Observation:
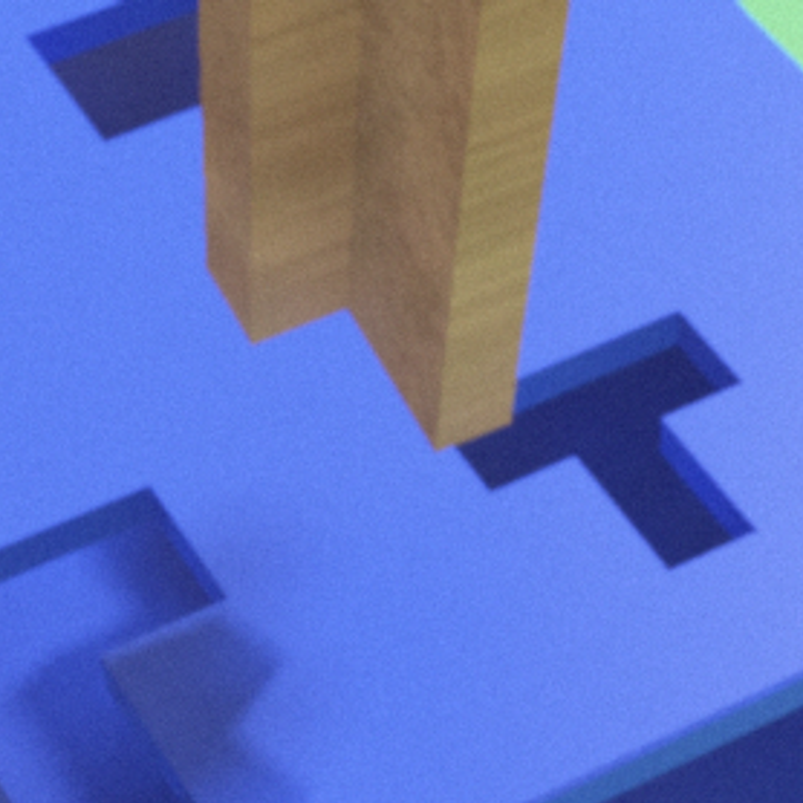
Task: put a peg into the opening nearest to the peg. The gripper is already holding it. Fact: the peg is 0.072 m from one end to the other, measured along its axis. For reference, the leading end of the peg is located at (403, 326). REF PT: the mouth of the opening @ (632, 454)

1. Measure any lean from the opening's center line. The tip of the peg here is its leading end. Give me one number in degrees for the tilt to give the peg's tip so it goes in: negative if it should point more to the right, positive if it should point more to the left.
-5°
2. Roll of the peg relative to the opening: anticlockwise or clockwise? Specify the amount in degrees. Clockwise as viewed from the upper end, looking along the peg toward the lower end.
clockwise, 1 degree
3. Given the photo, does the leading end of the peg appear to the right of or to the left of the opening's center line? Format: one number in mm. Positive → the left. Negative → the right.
16.1
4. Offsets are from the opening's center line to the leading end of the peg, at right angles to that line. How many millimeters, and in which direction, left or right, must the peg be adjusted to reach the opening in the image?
16.1 mm, right
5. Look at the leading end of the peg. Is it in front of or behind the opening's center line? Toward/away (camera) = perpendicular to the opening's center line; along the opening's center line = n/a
in front
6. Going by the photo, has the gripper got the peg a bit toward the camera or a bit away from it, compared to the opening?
A bit toward the camera, 3.0 mm.
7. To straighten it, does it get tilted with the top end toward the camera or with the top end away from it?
Top away
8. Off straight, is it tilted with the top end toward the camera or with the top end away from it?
Top toward
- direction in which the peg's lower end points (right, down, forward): [-0.09, 0.43, 0.90]
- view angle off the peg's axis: 36 degrees
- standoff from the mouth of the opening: 15.8 mm
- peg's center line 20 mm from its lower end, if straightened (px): (391, 91)
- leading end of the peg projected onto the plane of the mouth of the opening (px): (411, 485)
